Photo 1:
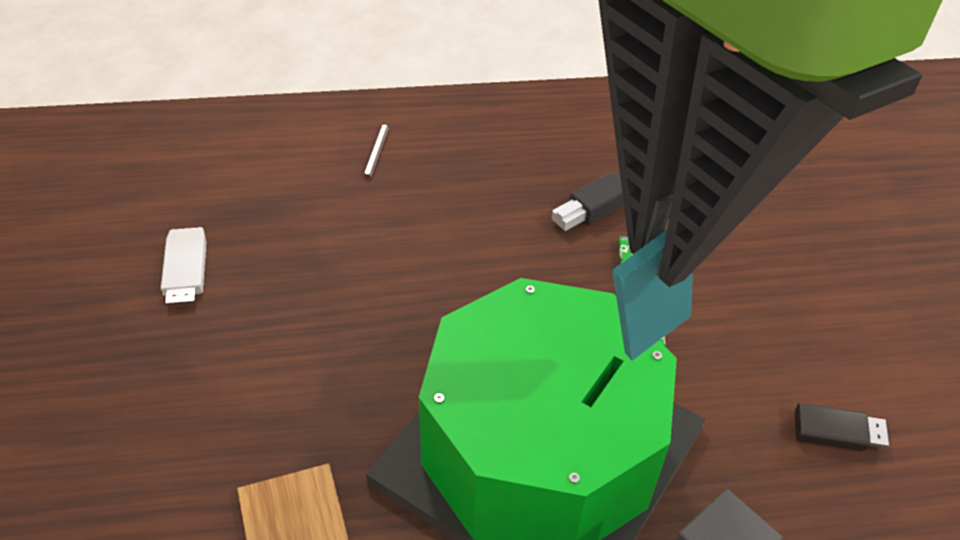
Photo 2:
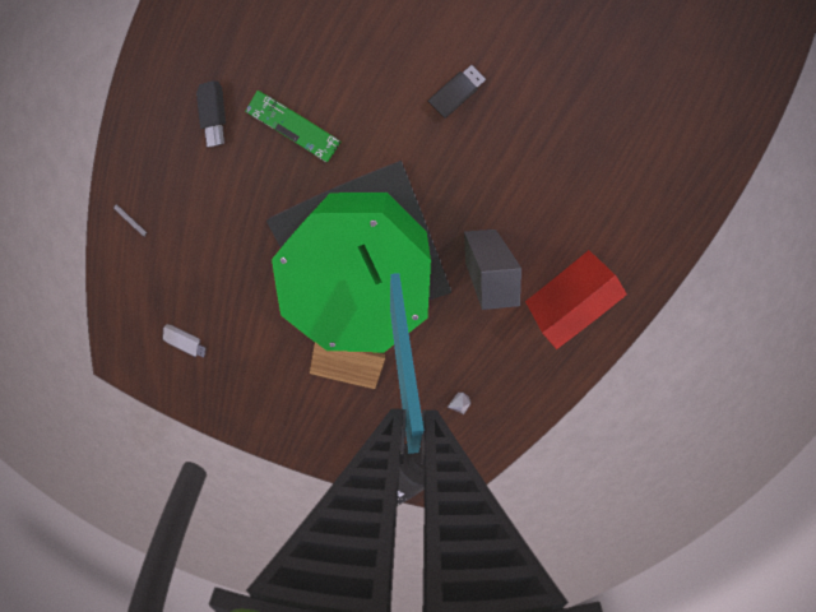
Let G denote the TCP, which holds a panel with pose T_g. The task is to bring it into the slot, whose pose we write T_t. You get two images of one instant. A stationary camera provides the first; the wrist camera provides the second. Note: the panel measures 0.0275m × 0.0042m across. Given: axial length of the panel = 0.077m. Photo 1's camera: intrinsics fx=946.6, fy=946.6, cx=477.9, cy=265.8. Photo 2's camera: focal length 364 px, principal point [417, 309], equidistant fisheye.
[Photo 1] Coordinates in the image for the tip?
[657, 334]
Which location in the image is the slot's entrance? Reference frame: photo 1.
[602, 381]
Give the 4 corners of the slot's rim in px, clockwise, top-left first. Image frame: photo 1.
[614, 355], [624, 360], [591, 407], [580, 402]
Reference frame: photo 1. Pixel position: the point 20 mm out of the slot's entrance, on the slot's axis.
[609, 352]
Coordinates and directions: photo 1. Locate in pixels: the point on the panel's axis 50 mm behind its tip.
[655, 282]
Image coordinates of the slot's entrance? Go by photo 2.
[370, 264]
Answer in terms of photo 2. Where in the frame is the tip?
[394, 292]
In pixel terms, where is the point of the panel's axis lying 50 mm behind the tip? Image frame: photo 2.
[406, 382]
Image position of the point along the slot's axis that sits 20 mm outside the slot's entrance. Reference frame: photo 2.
[366, 279]
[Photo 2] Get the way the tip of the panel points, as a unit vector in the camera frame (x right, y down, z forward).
[-0.14, -0.77, 0.62]
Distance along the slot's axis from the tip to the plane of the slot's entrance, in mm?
46 mm
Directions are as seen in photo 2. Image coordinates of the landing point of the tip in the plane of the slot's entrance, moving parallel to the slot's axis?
[396, 257]
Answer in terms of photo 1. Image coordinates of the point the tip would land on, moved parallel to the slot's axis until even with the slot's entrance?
[638, 403]
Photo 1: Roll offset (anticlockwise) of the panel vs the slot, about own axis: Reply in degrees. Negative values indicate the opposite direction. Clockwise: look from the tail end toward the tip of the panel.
-22
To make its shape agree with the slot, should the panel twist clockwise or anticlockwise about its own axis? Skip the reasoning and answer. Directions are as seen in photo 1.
anticlockwise
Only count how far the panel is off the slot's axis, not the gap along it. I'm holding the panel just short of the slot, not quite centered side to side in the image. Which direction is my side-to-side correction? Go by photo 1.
Leftward.
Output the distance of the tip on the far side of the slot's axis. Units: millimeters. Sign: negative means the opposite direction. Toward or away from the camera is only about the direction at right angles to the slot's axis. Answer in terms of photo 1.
-6
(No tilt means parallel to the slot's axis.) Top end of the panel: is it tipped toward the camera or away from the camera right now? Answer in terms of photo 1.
toward
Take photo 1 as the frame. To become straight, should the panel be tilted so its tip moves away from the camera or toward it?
It should be tilted so its tip moves toward the camera.
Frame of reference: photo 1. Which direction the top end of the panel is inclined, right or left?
It is inclined to the left.
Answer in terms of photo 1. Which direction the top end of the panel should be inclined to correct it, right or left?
It should be inclined to the right.
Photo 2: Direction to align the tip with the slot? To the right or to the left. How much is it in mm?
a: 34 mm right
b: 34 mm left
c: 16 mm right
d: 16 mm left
d
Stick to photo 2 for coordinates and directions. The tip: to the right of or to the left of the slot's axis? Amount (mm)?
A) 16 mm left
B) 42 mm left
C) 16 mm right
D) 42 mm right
C
